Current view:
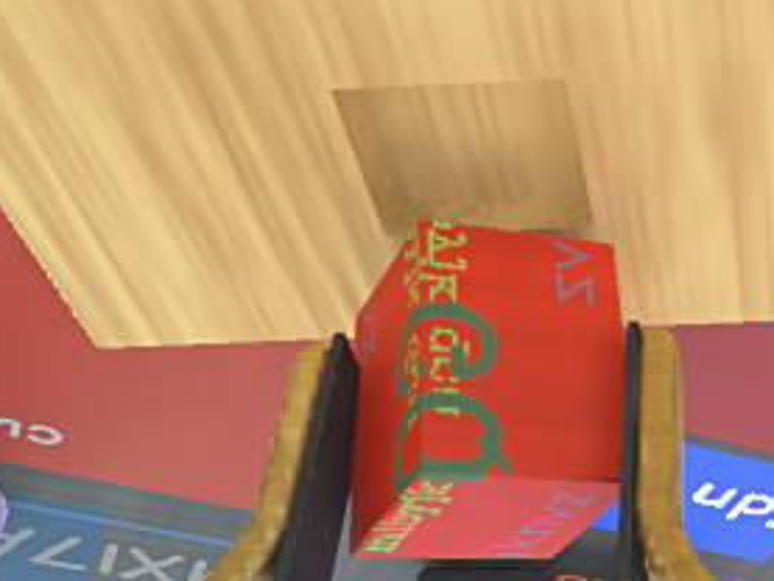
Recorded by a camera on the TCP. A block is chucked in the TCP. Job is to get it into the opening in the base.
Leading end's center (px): (482, 279)
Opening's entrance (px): (469, 162)
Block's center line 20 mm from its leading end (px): (491, 477)
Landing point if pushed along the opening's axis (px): (487, 246)
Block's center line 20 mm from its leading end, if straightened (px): (455, 466)

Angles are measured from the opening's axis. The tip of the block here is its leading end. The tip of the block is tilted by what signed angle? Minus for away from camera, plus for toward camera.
+6°

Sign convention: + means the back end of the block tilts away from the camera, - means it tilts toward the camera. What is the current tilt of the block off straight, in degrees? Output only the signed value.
+6

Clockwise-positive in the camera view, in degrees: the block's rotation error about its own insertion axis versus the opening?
32°

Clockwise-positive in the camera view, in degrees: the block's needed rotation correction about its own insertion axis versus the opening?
-32°

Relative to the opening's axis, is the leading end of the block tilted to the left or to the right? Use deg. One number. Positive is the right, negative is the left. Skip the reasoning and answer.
-10

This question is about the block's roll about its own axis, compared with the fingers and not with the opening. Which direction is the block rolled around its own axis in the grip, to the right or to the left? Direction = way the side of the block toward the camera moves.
Right

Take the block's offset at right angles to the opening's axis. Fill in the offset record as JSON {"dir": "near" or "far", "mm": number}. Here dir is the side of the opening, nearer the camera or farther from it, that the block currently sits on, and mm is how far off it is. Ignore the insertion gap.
{"dir": "far", "mm": 13}

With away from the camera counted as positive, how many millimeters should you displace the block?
-13 mm

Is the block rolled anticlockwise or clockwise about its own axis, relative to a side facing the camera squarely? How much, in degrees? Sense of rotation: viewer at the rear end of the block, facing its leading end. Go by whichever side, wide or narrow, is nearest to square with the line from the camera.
Clockwise, 22 degrees
